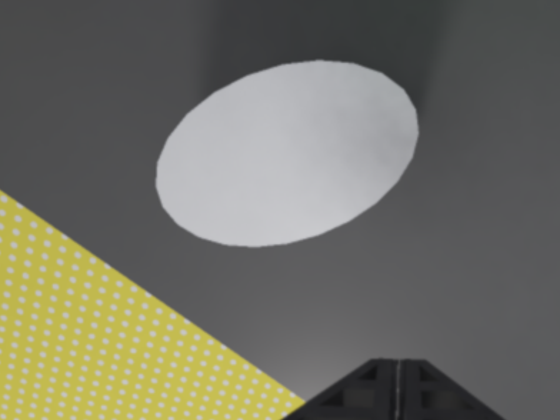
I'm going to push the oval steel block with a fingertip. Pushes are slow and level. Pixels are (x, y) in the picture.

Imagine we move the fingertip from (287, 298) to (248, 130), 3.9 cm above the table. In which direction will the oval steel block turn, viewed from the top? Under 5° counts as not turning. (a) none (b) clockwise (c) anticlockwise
b
